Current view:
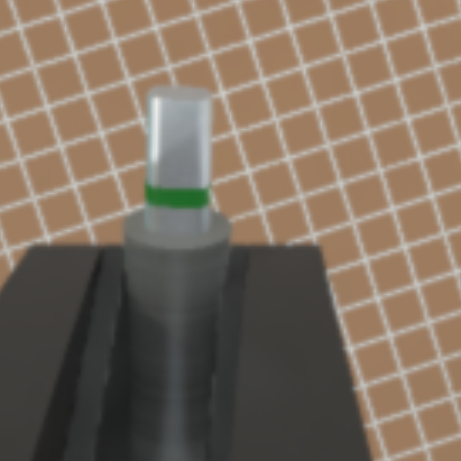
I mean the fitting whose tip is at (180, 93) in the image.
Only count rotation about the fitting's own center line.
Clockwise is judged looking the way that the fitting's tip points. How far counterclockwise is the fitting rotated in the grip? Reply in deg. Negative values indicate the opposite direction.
1
